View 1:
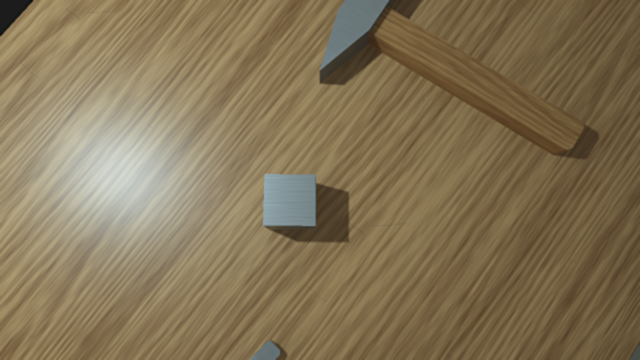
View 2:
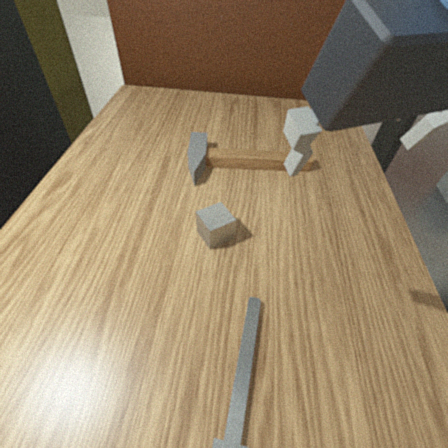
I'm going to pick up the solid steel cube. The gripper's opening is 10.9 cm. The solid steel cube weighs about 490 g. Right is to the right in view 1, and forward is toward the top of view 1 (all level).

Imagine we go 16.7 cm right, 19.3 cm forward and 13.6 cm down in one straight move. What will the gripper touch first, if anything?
Nothing
